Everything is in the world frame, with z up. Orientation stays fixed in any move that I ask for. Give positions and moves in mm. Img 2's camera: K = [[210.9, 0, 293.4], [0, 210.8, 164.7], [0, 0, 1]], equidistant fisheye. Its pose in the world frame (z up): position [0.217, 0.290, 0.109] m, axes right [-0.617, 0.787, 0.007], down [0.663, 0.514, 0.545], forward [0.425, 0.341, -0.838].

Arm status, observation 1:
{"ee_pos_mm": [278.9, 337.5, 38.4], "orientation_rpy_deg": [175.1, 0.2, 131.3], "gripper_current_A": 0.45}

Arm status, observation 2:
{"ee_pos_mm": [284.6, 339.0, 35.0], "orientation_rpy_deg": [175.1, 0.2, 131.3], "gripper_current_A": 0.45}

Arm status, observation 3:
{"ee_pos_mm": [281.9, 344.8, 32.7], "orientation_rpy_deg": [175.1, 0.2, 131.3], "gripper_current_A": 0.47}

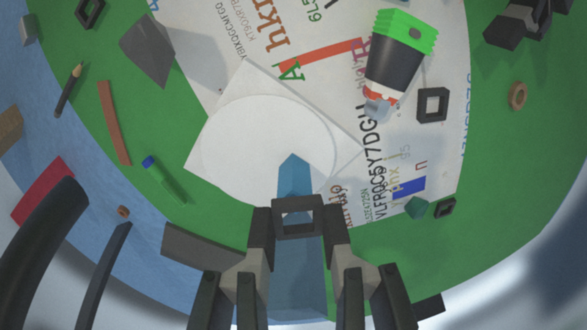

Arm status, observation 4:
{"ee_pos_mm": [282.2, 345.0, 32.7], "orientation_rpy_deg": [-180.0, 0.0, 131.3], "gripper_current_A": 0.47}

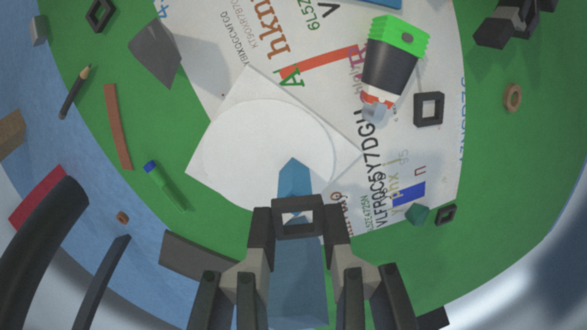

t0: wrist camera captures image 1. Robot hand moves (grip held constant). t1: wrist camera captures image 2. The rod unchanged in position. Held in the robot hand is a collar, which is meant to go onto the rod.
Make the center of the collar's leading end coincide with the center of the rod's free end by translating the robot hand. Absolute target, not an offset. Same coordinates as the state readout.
[284.3, 344.9, 24.3]
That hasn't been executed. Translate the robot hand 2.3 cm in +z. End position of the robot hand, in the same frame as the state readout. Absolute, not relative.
[282.2, 345.0, 55.7]
